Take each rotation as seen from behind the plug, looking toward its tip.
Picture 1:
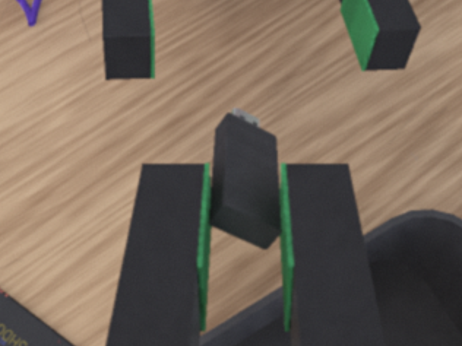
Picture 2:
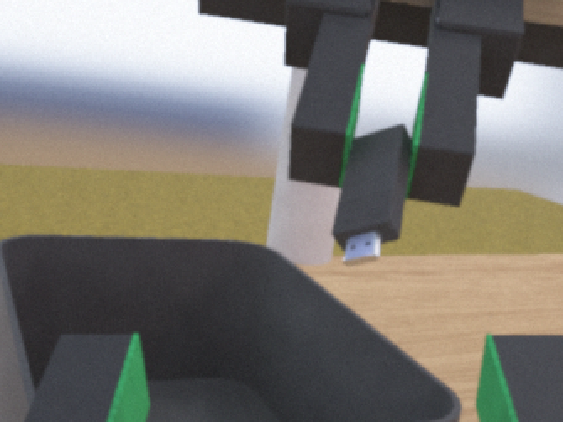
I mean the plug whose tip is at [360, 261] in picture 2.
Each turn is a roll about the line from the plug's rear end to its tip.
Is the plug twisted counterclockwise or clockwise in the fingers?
clockwise
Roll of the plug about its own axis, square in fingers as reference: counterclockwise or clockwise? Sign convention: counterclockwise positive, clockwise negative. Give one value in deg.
-31
